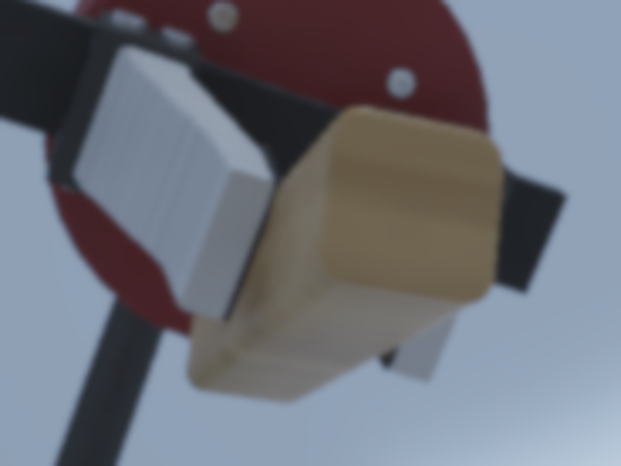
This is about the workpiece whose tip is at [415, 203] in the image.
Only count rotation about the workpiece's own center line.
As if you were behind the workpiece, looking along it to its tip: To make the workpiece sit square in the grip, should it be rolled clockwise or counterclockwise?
counterclockwise
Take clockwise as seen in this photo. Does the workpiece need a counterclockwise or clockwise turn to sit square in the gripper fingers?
clockwise
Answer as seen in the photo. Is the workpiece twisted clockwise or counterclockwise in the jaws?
counterclockwise
